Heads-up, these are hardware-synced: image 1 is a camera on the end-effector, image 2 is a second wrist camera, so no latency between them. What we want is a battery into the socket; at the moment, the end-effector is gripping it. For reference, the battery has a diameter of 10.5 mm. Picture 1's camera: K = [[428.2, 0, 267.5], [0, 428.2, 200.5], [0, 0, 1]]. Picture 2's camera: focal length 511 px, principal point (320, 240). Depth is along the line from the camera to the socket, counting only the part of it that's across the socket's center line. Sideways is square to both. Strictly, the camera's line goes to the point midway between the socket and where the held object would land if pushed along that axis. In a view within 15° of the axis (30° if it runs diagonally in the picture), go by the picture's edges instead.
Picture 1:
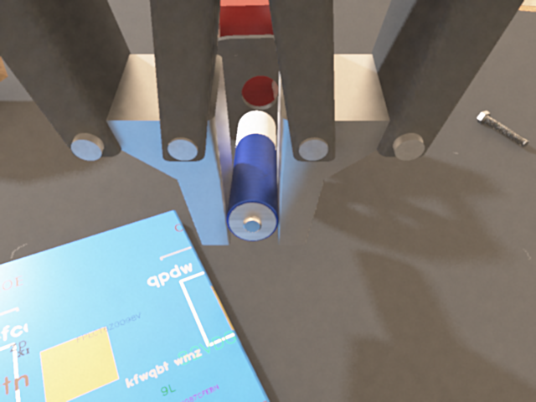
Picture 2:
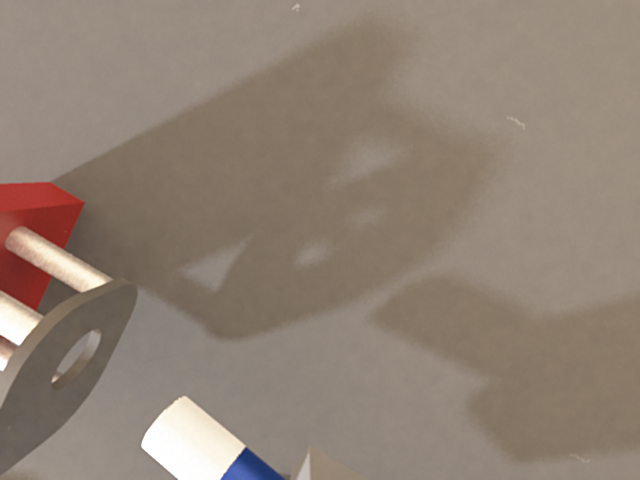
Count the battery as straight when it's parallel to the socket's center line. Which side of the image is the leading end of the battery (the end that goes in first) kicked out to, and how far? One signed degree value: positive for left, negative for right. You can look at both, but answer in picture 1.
-4°
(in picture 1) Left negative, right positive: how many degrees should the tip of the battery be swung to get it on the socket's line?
-4°
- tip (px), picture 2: (163, 420)
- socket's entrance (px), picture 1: (260, 93)
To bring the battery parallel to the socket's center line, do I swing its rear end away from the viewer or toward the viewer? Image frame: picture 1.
away
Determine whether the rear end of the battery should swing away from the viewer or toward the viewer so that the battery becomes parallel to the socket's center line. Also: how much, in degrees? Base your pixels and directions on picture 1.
8° away
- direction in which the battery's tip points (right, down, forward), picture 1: [0.00, -0.57, 0.82]
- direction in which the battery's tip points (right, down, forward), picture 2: [-0.80, -0.58, 0.17]
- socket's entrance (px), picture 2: (77, 359)
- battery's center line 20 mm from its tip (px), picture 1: (255, 162)
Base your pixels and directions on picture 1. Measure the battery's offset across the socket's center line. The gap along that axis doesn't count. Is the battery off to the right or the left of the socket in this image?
The left
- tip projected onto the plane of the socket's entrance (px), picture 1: (253, 96)
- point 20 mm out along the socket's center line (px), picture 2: (176, 418)
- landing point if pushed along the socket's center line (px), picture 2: (76, 367)
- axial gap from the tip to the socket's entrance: 18.0 mm
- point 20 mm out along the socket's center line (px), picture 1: (265, 128)
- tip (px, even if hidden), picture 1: (257, 127)
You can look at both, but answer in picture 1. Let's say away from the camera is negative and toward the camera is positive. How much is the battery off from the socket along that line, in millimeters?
-0.8 mm
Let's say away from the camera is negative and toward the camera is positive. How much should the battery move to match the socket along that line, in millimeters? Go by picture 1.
+0.8 mm
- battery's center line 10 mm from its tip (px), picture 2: (207, 457)
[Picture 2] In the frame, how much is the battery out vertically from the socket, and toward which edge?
1.2 mm, toward the bottom edge
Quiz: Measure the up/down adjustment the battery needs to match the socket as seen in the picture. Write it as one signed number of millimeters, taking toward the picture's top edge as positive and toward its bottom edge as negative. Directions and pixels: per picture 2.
+1.2 mm
